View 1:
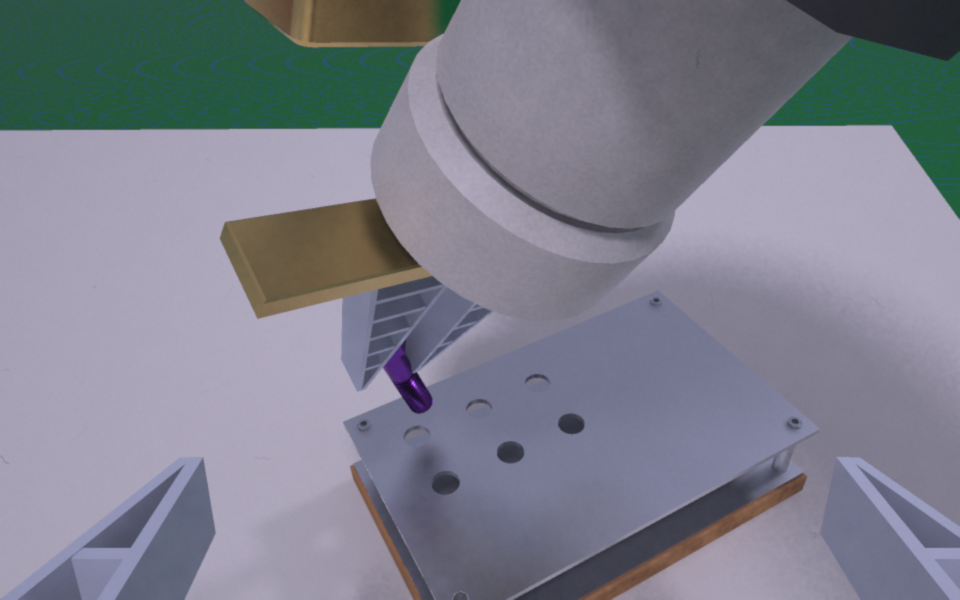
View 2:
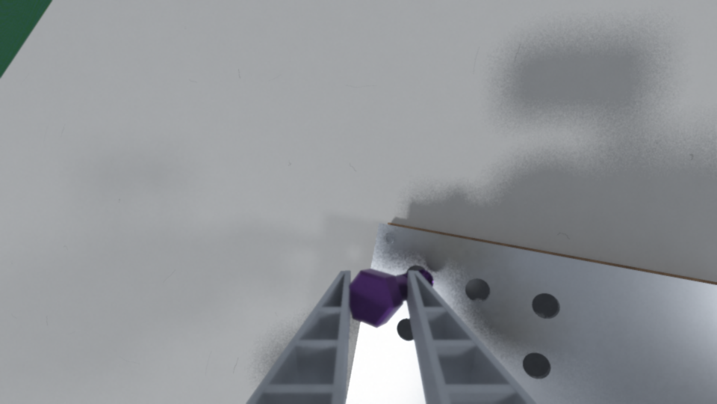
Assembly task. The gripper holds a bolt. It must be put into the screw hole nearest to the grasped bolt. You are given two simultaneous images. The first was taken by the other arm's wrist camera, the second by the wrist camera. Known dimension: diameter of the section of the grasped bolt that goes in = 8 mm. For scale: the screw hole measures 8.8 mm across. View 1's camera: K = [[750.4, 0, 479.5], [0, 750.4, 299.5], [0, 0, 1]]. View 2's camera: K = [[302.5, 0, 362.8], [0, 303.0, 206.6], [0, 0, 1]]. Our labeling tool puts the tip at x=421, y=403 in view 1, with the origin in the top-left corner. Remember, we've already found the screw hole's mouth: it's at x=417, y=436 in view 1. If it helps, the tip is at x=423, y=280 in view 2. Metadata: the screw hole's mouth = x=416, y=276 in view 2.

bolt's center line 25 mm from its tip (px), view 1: x=393, y=360
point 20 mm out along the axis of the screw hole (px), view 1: x=410, y=394
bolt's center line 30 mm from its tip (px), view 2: x=382, y=294
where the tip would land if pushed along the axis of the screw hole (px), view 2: x=425, y=276
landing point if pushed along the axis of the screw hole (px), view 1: x=425, y=429
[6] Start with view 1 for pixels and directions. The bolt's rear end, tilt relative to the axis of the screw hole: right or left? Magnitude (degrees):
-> left, 15°
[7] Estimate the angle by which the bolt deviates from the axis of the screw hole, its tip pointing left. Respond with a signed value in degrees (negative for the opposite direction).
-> -15
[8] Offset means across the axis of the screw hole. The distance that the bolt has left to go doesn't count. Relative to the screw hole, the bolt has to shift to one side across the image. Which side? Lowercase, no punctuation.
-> left
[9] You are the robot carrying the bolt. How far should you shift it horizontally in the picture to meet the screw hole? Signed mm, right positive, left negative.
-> -3 mm
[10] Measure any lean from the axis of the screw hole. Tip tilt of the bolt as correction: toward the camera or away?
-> As correction, the tip should be tilted 8° toward the camera.
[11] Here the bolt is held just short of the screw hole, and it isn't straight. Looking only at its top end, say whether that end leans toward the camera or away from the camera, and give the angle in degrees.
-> Toward the camera, 8°
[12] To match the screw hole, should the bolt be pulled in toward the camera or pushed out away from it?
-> Pulled in
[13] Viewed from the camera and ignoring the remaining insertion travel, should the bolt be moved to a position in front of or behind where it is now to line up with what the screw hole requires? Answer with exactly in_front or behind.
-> in_front
